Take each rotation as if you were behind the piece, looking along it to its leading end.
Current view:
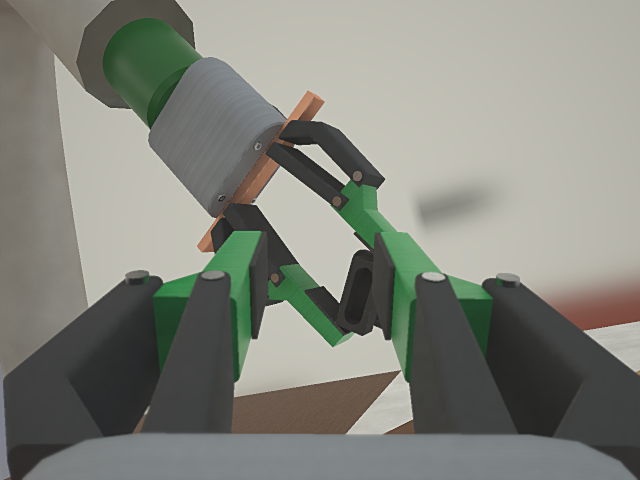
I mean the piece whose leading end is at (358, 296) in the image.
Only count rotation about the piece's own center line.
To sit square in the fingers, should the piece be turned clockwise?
No
